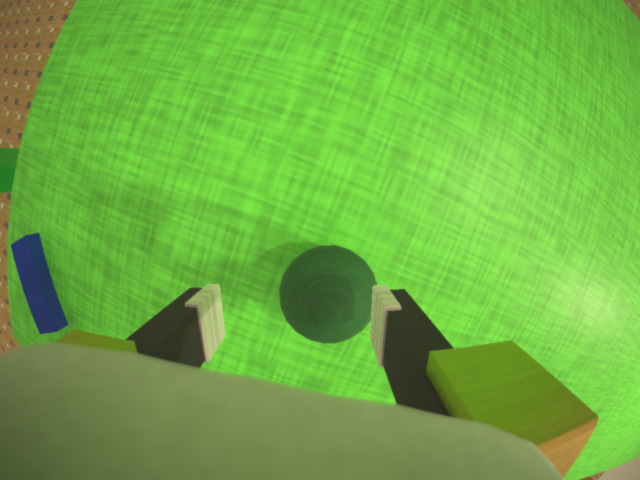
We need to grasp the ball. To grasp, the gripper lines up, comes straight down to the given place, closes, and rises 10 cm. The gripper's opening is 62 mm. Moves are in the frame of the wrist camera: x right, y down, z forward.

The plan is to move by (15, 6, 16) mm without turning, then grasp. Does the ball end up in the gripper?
No

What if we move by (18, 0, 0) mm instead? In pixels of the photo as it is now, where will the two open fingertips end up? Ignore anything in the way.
(264, 312) and (413, 311)

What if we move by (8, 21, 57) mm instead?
(266, 322) and (367, 322)

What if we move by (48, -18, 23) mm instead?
(335, 265) and (454, 263)

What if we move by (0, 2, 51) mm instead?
(250, 293) and (356, 294)

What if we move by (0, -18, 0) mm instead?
(221, 268) and (371, 269)

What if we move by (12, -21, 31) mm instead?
(262, 257) and (384, 256)

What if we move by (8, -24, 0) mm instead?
(239, 254) and (391, 254)

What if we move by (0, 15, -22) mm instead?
(207, 362) and (379, 366)
